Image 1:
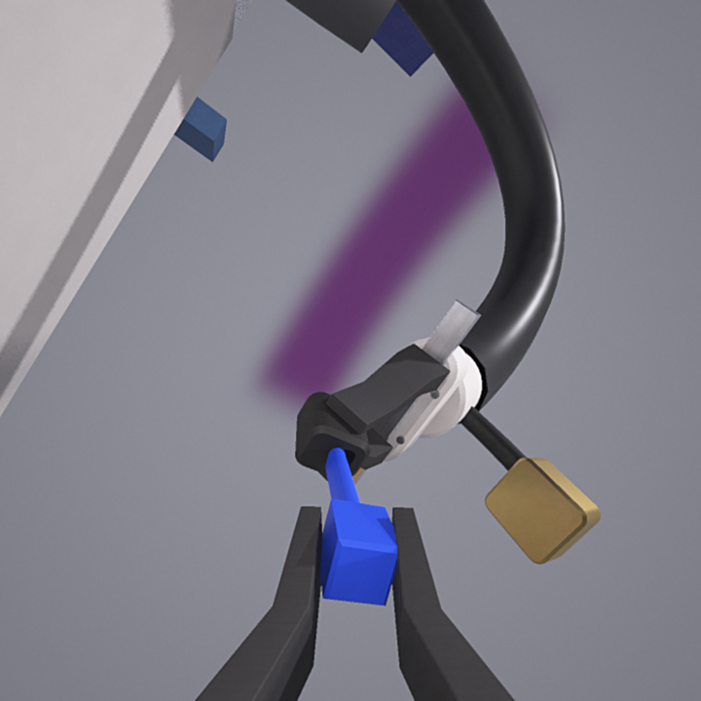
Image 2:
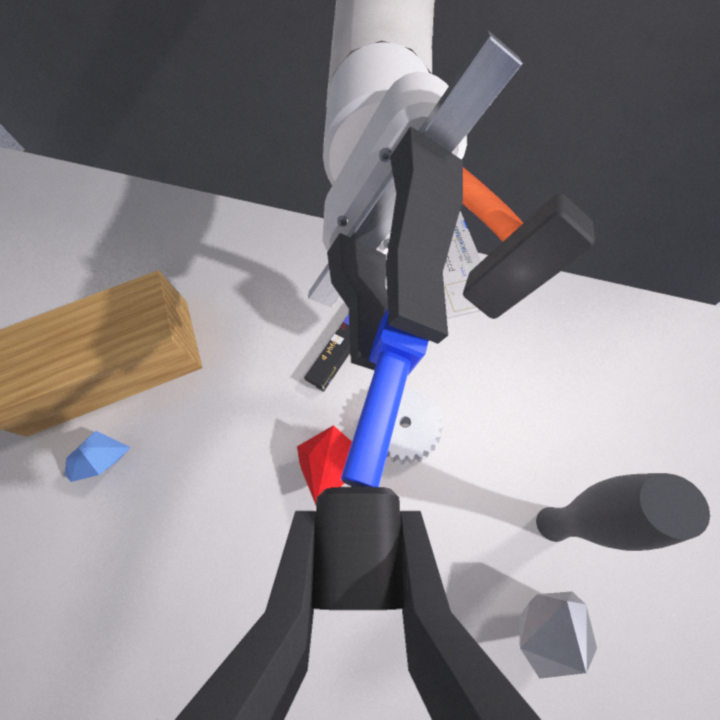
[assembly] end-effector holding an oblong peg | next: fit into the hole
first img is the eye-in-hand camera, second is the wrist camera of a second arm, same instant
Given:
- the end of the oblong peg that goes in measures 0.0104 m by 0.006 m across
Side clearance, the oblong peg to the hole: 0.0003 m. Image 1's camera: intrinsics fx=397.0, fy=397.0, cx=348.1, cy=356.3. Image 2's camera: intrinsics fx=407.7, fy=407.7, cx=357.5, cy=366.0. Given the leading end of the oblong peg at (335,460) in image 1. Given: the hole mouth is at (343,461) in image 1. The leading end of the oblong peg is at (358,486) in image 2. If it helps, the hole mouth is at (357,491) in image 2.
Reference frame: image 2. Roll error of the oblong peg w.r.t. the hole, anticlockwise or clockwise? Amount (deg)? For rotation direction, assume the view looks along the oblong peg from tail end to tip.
14 deg anticlockwise
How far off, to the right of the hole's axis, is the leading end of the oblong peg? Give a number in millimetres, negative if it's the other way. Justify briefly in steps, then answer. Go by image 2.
Tip at (358,486), hole at (357,491)
Gap along the axis ≈ 2.0 mm
Pushed straight in, it lands at (358,494)
Its miss has a component of 0.9 px to the right
Scale that way ≈ 3.89 px/mm
Offset = 0.9 / 3.89 = 0.2 mm
Answer: 0.2
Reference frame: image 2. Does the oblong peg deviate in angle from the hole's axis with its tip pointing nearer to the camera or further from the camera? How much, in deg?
6 deg nearer
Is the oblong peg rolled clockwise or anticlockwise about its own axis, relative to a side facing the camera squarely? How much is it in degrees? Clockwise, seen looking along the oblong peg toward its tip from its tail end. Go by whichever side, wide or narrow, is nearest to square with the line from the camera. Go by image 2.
11 deg anticlockwise
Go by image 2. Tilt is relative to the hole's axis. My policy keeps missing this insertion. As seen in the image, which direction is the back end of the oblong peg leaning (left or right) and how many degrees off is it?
Right, 16 degrees
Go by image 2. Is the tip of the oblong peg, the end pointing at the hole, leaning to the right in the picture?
No
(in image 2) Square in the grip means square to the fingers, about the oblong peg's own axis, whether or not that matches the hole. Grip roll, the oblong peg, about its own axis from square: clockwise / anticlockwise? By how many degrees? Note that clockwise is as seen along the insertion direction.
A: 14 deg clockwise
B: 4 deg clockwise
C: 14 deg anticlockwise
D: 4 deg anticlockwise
A
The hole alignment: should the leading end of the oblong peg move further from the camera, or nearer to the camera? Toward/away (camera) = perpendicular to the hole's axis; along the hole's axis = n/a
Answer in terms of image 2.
nearer
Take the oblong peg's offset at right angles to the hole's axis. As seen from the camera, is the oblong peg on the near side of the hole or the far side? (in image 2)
far
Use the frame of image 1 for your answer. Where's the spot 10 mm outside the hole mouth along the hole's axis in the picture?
(345,480)
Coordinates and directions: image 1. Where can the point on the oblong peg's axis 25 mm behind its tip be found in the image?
(343,494)
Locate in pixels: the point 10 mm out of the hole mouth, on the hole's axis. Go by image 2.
(357,452)
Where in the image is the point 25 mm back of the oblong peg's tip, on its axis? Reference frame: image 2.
(381,404)
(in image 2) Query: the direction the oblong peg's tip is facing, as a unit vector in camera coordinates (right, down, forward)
[-0.28, 0.81, -0.52]
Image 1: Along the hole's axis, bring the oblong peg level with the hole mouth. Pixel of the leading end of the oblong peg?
(334,457)
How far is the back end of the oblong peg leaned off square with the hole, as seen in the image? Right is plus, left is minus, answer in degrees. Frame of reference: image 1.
4°
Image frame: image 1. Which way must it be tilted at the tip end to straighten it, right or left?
right
